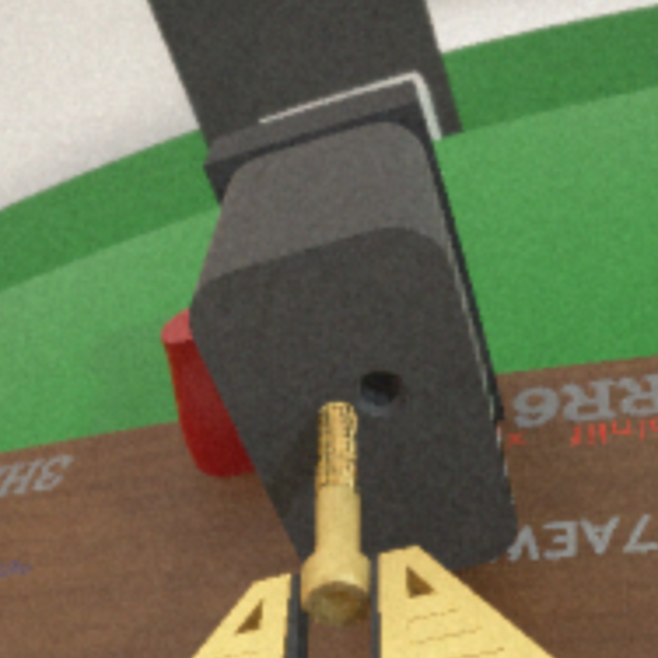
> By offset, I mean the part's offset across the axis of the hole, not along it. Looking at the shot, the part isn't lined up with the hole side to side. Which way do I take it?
Right
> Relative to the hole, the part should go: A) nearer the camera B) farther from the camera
A
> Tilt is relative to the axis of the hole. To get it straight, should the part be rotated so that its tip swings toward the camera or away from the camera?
Toward the camera
